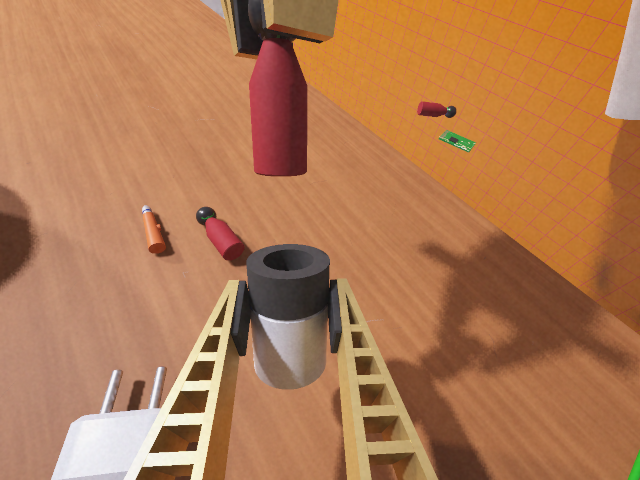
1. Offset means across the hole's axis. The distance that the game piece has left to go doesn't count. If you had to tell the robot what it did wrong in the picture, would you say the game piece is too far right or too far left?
I'd say it's too far left.
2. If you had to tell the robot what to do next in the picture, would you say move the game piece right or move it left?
I'd say move it right.
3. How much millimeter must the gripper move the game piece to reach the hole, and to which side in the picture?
2 mm to the right
